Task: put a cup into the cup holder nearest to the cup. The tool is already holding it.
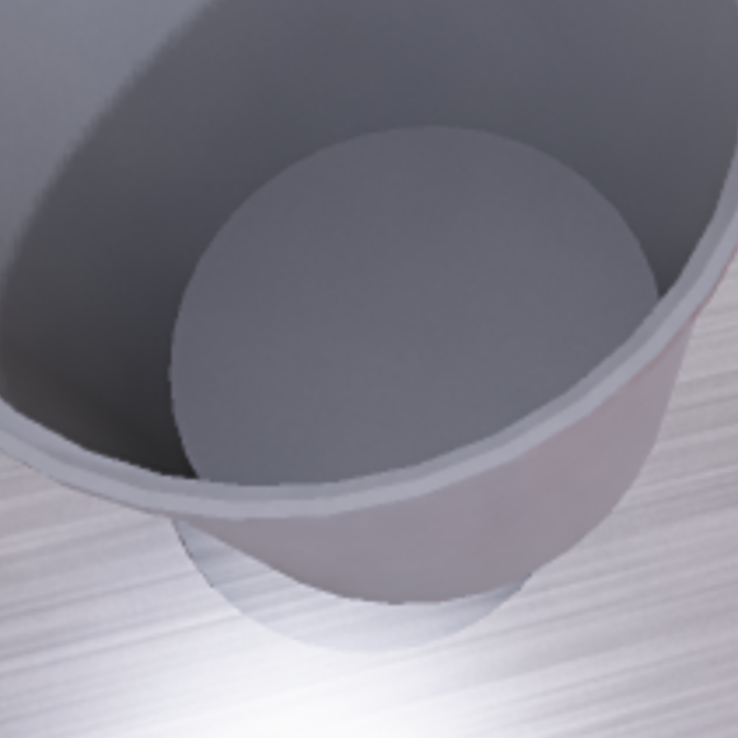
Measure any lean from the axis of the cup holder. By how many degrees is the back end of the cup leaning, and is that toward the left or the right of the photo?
9°, toward the left.
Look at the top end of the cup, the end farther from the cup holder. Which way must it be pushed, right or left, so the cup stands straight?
Right
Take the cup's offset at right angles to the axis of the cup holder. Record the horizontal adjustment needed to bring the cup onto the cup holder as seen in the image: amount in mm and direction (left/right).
4.5 mm left
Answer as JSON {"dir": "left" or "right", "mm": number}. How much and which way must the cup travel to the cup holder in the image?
{"dir": "left", "mm": 4.5}
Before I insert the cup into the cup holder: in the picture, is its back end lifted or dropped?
Lifted
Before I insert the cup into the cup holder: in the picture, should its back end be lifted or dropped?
Dropped
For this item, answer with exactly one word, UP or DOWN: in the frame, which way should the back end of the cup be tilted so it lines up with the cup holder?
DOWN
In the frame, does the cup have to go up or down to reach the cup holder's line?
It has to go down in the frame.
